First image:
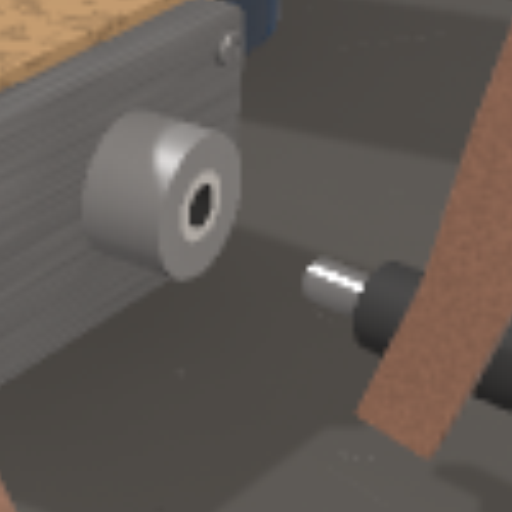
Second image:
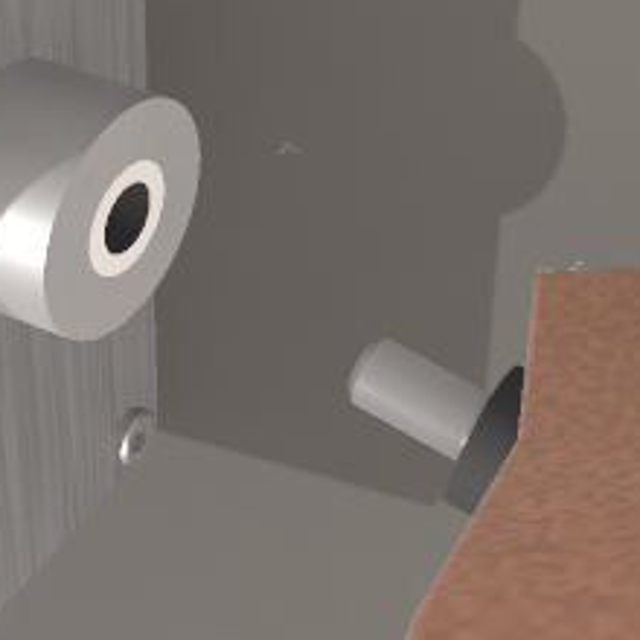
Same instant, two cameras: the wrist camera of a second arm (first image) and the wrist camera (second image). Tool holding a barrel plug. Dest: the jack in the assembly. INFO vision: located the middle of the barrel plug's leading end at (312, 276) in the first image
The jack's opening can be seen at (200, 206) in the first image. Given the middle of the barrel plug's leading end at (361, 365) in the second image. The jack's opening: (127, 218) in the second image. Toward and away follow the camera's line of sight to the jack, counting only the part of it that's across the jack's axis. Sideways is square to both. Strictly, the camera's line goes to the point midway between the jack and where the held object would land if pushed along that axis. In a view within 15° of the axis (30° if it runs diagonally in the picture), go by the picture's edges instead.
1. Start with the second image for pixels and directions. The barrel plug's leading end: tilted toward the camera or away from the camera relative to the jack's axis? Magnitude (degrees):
toward, 6°

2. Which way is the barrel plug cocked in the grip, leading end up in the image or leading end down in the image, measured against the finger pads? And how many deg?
up, 20°

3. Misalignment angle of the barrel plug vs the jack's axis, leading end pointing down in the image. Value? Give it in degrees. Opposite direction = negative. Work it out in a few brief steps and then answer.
Leading end at (361, 365)
10 mm back along its center line: (472, 426)
If it were straight, that would be at (477, 407)
The difference has a component of 20.7 px down in the image
At about 13.76 px/mm, that's 20.7 / 13.76 = 1.5 mm
Its back end leans asin(1.5 / 10) = 9° that way, so its leading end points up in the image
Final answer: -9

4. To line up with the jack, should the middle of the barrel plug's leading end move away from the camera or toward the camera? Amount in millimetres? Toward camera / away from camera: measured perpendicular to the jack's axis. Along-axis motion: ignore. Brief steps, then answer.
The second image: leading end at (361, 365), jack at (127, 218)
The first image: leading end at (312, 276), jack at (200, 206)
Let g be the gap along the axis, d the offset away from the second image's camera, and s the offset downward in the second image
s ≈ 4.7 mm
In the second image it looks 20.9 mm out along the axis: 0.87 g + 0.49 d - 0.01 s = 20.9
In the first image it looks 4.0 mm across the axis (down is positive): 0.96 d - 0.27 s = 4.0
Solving: g = 21.0 mm, d = 5.5 mm
Final answer: toward, 5.5 mm

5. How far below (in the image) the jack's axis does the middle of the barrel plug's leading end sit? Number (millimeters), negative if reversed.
4.7

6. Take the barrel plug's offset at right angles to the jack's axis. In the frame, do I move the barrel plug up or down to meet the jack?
up
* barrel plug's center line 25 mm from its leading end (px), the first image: (477, 345)
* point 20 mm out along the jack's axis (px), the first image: (335, 250)
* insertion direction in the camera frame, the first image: [-0.78, -0.20, 0.60]
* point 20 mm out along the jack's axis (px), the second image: (349, 294)
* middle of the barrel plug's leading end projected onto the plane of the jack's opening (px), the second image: (135, 284)
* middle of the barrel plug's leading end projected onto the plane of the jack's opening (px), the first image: (170, 229)

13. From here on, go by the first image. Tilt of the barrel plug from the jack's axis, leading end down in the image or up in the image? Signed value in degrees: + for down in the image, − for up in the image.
-3

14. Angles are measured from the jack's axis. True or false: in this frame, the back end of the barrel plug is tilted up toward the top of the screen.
False
